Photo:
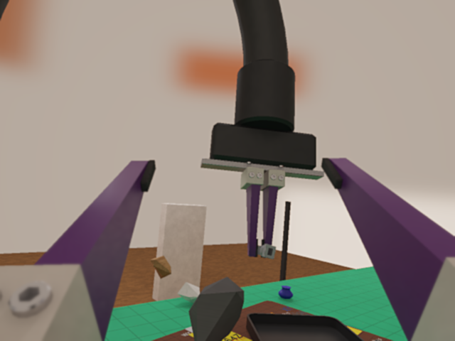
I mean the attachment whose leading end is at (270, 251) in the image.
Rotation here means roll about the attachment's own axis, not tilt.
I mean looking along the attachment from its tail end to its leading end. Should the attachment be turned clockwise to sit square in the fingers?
yes
